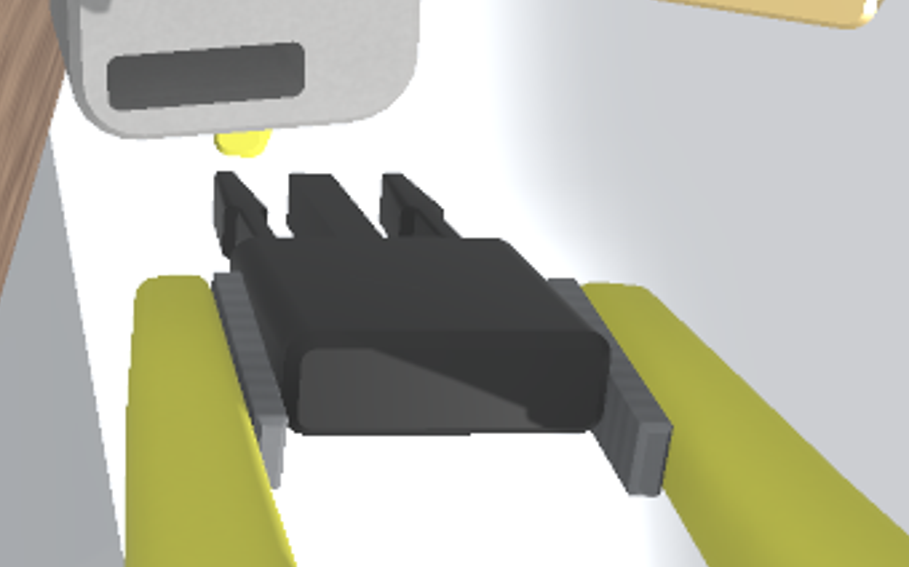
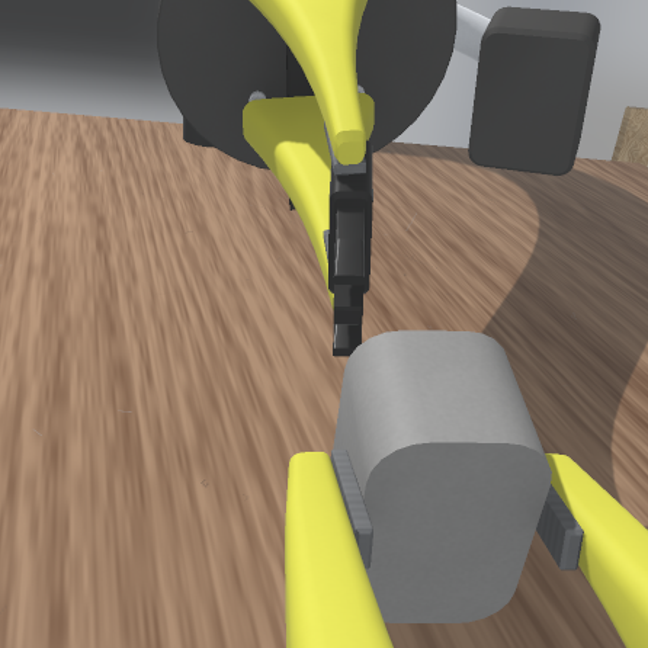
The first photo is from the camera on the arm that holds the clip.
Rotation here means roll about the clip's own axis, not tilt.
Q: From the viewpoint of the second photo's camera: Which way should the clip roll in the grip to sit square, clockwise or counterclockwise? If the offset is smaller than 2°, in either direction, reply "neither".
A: neither
